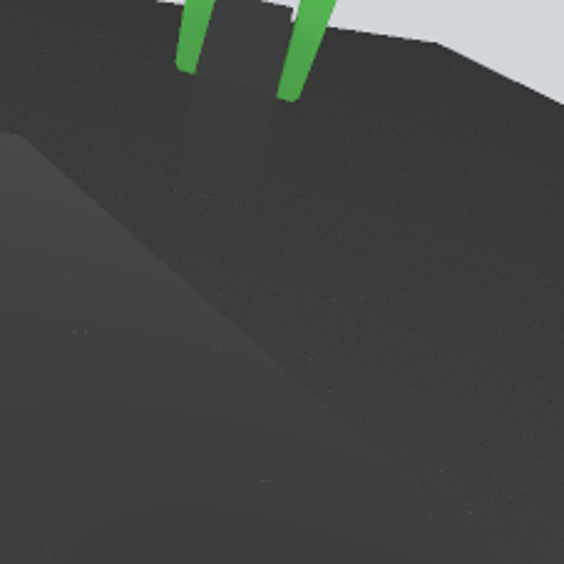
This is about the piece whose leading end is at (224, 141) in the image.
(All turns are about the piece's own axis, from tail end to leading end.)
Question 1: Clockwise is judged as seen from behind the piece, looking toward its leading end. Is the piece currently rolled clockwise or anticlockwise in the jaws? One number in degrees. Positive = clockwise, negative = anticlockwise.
5

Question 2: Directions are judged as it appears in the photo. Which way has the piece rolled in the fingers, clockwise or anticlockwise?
Anticlockwise
